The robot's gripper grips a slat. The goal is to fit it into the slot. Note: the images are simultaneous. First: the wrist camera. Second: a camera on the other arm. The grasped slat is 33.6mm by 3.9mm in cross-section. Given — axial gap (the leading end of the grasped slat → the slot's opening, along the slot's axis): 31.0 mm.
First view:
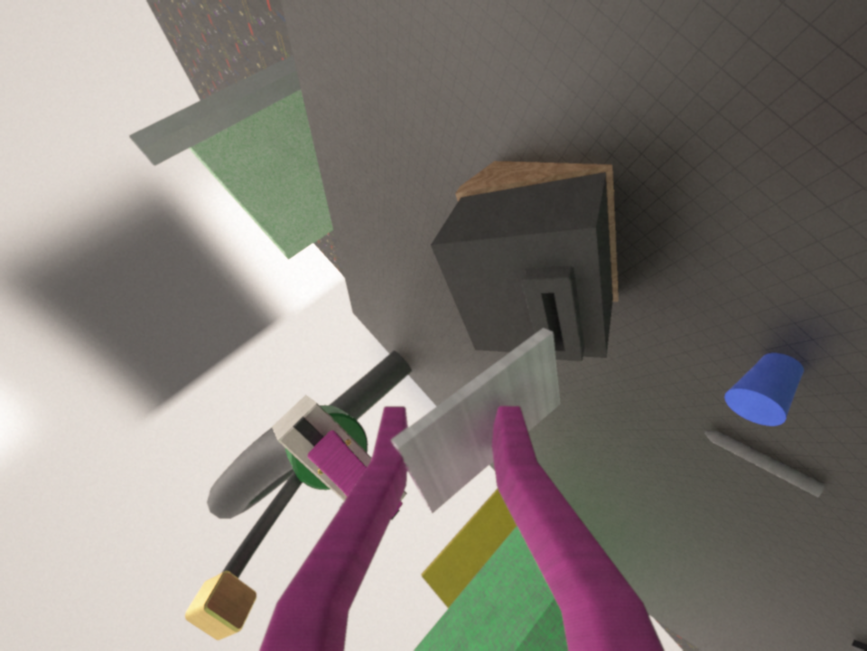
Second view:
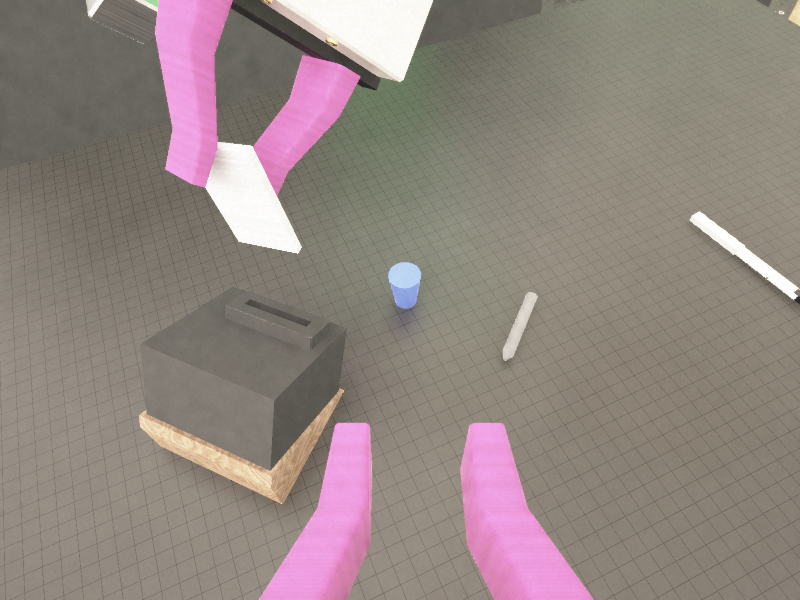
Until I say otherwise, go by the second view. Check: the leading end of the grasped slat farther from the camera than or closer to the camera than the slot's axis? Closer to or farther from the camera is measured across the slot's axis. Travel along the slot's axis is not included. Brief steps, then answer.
The second view: tip at (269, 244), slot at (277, 312)
The first view: tip at (552, 368), slot at (553, 324)
Let g be the gap along the axis, d the offset away from the second view's camera, and s the offset to the right in the second view
s ≈ -5.3 mm
In the second view it looks 31.9 mm out along the axis: 0.85 g + 0.53 d + 0.01 s = 31.9
In the first view it looks 14.9 mm out along the axis: 0.73 g - 0.51 d + 0.45 s = 14.9
Solving: g = 31.0 mm, d = 10.5 mm
Answer: Farther
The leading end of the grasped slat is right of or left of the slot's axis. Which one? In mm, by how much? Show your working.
Tip at (269, 244), slot at (277, 312)
Gap along the axis ≈ 31.0 mm
Pushed straight in, it lands at (267, 300)
Its miss has a component of 11.1 px left
Scale that way ≈ 2.08 px/mm
Offset = 11.1 / 2.08 = 5.3 mm
Answer: Left, 5.3 mm
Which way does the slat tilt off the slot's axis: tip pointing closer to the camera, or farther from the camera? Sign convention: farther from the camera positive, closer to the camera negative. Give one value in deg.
22
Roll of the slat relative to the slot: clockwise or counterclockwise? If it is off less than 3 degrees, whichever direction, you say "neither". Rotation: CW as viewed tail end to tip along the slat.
neither
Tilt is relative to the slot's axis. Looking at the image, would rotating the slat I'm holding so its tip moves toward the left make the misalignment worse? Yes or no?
No
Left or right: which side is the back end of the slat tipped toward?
Left
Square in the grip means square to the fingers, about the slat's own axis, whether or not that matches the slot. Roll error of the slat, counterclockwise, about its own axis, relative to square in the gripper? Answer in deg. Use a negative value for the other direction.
26
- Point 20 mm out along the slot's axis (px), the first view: (544, 360)
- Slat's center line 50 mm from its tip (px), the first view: (438, 459)
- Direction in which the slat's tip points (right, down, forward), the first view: [0.79, -0.50, 0.34]
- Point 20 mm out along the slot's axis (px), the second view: (279, 276)
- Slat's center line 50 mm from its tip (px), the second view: (224, 162)
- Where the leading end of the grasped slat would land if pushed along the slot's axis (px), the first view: (566, 306)
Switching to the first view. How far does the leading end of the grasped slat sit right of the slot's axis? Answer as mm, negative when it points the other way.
3.2
